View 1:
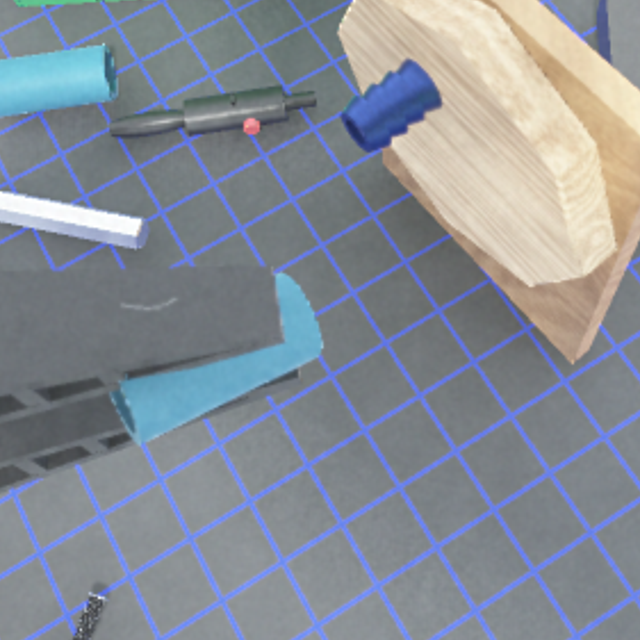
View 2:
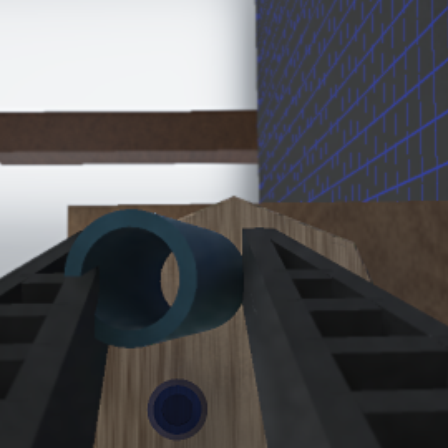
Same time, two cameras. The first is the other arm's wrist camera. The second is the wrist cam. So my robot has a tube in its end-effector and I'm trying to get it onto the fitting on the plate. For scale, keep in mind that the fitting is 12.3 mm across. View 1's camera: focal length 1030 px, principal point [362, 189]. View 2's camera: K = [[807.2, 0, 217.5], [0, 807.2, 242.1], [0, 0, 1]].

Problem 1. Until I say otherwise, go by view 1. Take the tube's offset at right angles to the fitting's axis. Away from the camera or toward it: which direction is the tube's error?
Toward the camera.
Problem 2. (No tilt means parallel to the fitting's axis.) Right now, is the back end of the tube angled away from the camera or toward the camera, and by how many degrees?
Toward the camera, 11 degrees
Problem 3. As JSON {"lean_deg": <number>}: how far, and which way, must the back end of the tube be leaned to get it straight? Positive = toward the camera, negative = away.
{"lean_deg": -11}
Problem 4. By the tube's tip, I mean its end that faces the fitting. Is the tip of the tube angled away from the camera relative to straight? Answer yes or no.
yes
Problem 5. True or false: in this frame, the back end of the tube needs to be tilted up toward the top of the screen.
False
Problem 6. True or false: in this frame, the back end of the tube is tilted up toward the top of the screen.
True
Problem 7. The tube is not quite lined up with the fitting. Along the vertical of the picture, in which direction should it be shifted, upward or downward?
Upward
